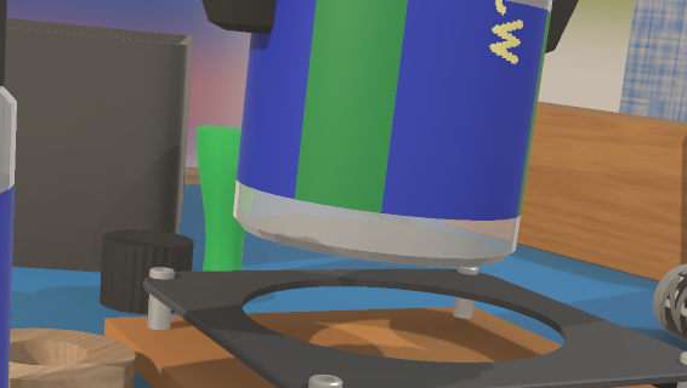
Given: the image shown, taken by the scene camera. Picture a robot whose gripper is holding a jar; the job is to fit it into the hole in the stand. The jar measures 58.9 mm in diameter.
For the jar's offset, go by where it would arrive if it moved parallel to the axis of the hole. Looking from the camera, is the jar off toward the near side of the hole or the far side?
Far side

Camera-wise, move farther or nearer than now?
Nearer

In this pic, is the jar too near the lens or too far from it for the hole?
Too far

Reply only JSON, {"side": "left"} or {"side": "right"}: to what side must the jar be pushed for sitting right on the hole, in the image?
{"side": "right"}
